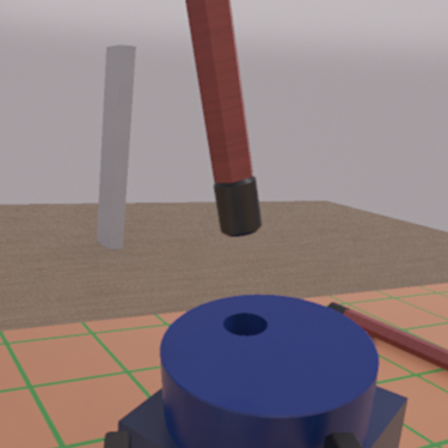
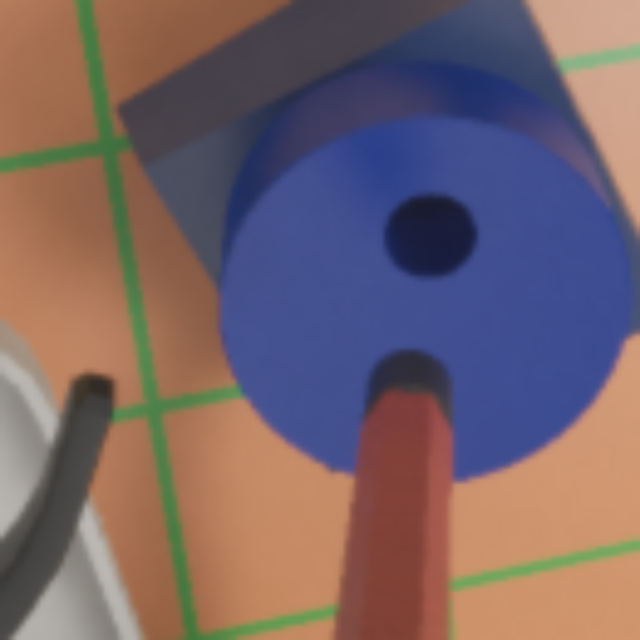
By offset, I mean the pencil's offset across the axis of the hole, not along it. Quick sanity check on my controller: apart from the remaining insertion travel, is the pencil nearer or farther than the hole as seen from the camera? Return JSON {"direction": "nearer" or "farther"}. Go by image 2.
{"direction": "farther"}
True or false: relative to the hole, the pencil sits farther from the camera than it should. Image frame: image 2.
True
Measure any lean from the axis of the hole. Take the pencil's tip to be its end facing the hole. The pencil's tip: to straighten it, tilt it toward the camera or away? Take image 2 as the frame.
Toward, by 9°.
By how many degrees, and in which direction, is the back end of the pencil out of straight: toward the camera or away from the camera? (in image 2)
9°, toward the camera
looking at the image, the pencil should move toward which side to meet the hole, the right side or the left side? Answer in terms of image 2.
the right side
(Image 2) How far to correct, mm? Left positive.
-5.1 mm
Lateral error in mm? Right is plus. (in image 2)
-5.1 mm
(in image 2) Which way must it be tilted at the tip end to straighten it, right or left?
left
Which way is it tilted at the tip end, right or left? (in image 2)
right
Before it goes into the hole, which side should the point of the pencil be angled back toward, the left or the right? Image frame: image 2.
It should be angled back toward the left.
